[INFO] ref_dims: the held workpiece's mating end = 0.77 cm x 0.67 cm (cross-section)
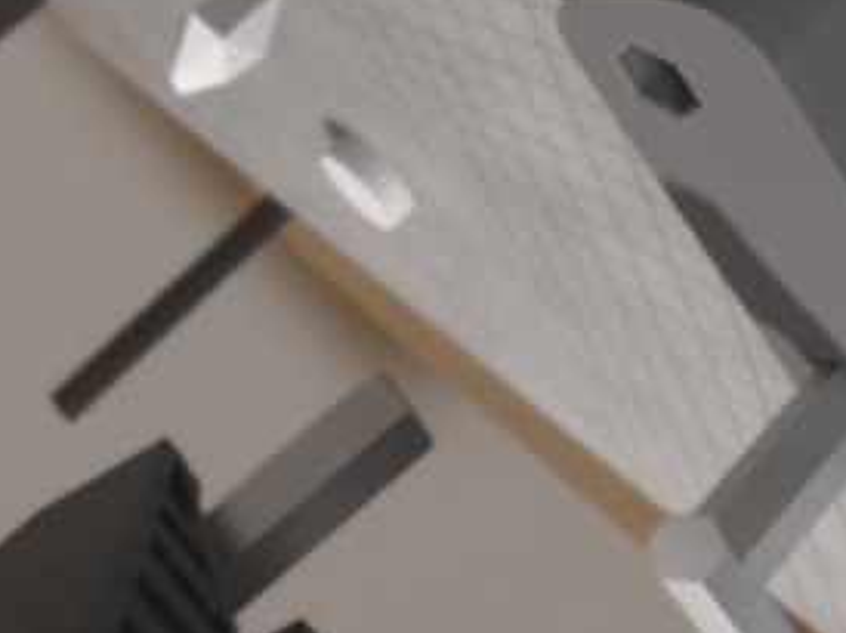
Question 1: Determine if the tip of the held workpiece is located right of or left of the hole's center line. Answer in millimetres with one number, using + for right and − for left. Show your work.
Leading end at [406, 404], hole at [653, 81]
Gap along the axis ≈ 36.4 mm
Pushed straight in, it lands at [693, 109]
Its miss has a component of 48.2 px right
Scale that way ≈ 12.17 px/mm
Offset = 48.2 / 12.17 = 4.0 mm
Answer: +4.0
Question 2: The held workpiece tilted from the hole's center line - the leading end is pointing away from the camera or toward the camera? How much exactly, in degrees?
Toward, 1°
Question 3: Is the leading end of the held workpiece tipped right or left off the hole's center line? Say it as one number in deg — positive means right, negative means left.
+5
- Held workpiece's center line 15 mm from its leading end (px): [260, 527]
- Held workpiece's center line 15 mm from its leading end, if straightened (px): [271, 543]
